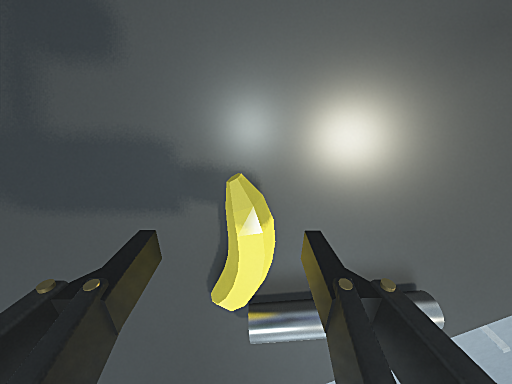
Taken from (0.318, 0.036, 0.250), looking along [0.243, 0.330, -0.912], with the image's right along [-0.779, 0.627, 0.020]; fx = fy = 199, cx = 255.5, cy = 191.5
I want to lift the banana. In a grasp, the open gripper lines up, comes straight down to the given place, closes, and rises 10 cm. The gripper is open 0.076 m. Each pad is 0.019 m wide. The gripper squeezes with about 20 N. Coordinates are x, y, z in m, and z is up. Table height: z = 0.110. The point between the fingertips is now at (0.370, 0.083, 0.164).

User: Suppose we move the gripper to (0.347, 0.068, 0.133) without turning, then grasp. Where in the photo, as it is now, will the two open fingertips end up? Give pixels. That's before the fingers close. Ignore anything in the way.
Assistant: (186, 177) and (308, 178)

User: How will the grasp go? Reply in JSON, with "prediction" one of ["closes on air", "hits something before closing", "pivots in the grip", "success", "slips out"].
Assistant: {"prediction": "closes on air"}

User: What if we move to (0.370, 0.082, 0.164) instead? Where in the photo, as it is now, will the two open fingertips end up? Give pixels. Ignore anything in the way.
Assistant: (157, 243) and (301, 243)

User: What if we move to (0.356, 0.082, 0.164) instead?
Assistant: (175, 228) and (324, 229)

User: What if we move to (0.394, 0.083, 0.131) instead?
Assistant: (157, 231) and (264, 231)

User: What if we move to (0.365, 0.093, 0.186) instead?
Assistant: (163, 286) and (335, 285)

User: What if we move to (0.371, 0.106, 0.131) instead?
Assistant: (203, 234) and (308, 235)

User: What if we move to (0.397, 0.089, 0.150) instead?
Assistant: (148, 257) and (268, 257)
